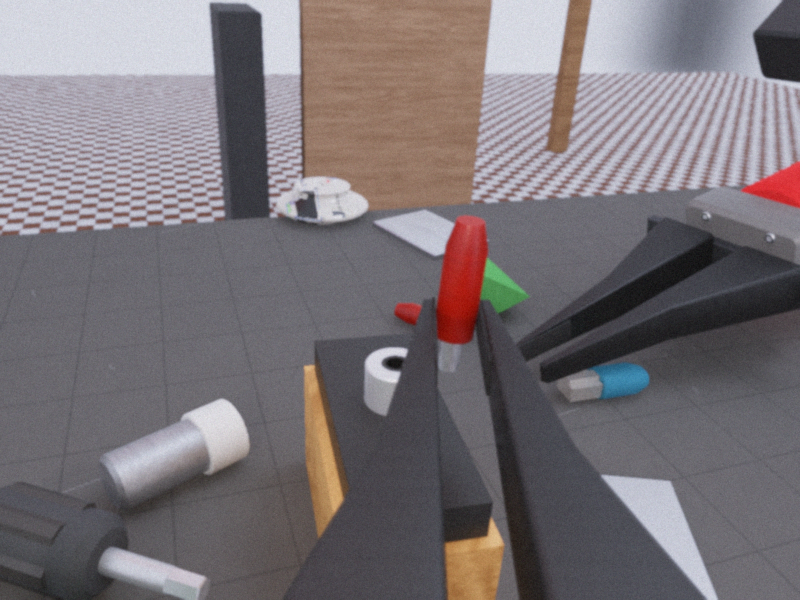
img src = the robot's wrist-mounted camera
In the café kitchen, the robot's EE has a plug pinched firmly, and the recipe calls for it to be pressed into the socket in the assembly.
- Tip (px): (447, 369)
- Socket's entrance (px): (396, 363)
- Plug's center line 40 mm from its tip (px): (469, 229)
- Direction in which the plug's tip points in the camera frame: [-0.10, 0.89, 0.45]
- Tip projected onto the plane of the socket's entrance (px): (446, 382)
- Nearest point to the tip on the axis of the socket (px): (396, 351)
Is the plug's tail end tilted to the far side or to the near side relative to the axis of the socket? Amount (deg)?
Far side, 1 degree
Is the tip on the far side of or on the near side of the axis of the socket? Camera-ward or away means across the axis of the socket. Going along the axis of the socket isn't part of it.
Near side
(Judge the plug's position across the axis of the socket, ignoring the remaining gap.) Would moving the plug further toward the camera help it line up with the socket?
No
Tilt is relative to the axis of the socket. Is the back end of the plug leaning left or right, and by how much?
Right, 3°
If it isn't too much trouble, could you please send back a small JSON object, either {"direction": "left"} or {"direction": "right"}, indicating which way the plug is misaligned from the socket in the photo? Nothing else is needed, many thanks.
{"direction": "right"}
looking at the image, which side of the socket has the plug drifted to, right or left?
right
